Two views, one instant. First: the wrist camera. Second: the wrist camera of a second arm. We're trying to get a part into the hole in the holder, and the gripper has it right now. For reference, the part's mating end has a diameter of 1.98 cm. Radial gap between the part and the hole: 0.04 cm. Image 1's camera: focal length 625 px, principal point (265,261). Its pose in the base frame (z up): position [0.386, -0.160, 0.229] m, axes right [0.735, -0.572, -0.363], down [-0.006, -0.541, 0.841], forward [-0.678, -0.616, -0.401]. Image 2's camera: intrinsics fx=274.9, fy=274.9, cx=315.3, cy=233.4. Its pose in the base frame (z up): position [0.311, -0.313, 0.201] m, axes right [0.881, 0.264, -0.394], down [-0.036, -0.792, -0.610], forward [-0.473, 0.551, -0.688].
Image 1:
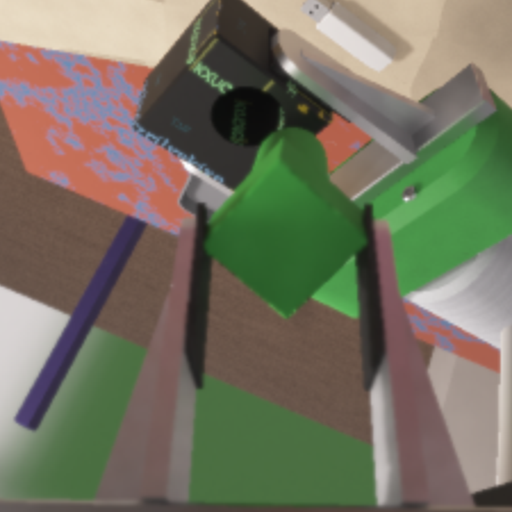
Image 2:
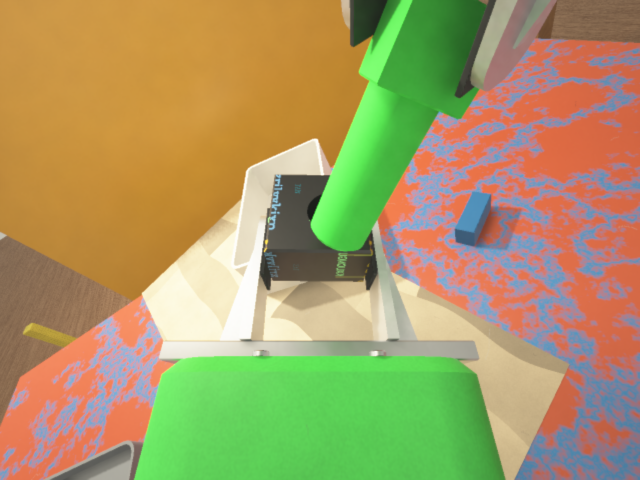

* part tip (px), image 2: (335,236)
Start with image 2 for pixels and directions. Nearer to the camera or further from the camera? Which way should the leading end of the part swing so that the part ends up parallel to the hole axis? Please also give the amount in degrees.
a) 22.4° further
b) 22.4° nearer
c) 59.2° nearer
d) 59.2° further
a
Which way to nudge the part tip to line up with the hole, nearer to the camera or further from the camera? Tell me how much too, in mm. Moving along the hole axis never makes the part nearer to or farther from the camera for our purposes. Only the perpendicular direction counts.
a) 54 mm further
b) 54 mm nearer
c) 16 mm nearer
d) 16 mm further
d
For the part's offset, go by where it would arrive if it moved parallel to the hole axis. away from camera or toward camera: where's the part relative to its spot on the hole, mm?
toward camera, 16 mm
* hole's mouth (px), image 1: (247,117)
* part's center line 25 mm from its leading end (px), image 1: (289,183)
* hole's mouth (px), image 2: (332,211)
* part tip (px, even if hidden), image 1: (292,161)
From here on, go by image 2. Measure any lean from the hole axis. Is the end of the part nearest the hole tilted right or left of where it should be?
left
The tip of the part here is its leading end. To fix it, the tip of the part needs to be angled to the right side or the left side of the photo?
It needs to be angled to the right side.
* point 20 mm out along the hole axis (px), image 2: (334,174)
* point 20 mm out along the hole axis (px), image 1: (243,165)
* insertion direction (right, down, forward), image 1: [0.03, -0.77, 0.64]
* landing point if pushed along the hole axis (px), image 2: (334,245)
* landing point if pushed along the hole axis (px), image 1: (292,147)
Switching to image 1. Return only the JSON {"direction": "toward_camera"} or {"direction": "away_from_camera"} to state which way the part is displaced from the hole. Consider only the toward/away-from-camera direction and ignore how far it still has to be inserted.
{"direction": "away_from_camera"}
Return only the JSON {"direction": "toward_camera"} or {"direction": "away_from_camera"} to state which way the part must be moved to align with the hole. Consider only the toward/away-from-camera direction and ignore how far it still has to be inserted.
{"direction": "toward_camera"}
